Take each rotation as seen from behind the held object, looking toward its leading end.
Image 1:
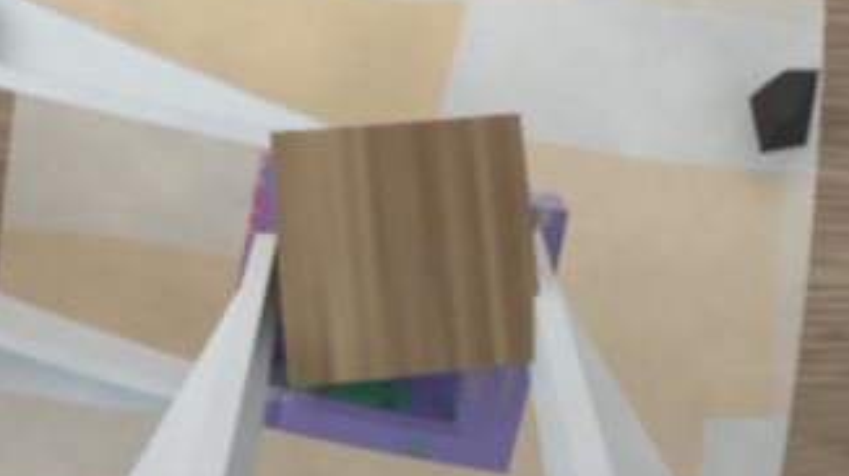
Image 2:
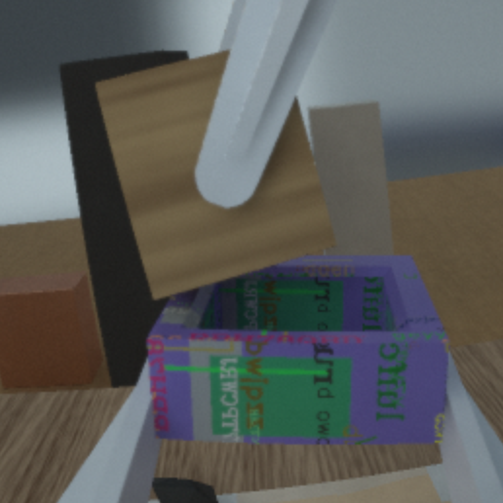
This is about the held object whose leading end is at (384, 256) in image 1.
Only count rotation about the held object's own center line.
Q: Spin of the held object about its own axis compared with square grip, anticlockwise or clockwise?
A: anticlockwise

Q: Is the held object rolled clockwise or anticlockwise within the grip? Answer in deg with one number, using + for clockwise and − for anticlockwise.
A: -5
